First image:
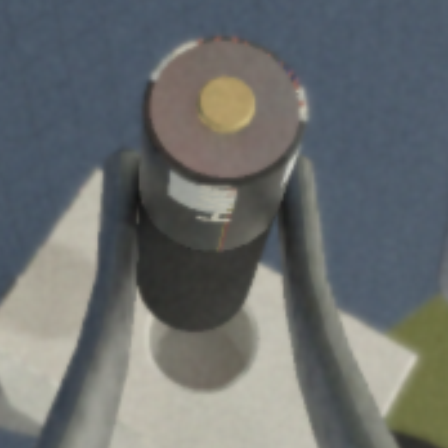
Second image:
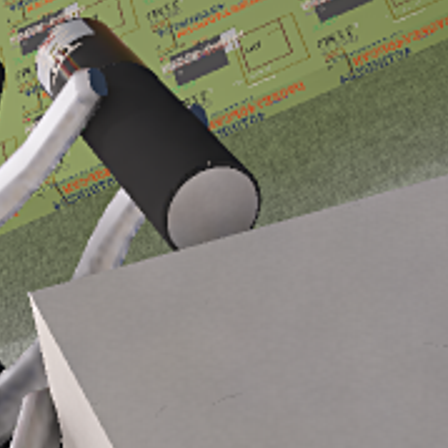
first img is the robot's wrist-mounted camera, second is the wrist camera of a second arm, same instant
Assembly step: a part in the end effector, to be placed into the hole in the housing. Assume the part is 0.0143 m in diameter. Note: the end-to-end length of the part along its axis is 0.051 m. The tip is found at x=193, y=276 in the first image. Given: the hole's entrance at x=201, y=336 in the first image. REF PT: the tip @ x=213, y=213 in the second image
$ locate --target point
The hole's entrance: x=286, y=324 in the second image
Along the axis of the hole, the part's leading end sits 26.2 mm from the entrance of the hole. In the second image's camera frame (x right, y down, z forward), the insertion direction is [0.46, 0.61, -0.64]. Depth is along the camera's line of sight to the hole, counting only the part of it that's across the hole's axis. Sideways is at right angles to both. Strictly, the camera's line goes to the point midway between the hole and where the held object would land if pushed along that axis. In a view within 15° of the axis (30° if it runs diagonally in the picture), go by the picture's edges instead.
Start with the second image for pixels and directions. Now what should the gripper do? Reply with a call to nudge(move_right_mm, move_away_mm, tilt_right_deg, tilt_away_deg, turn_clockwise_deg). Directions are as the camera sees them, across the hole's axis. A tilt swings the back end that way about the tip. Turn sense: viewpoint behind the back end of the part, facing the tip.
nudge(-1.4, -1.4, 2, 1, 0)
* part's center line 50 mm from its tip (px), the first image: x=225, y=107
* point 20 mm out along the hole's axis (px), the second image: x=218, y=236
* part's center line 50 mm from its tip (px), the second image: x=79, y=61
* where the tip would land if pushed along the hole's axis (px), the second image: x=301, y=324
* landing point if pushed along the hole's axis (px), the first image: x=188, y=333
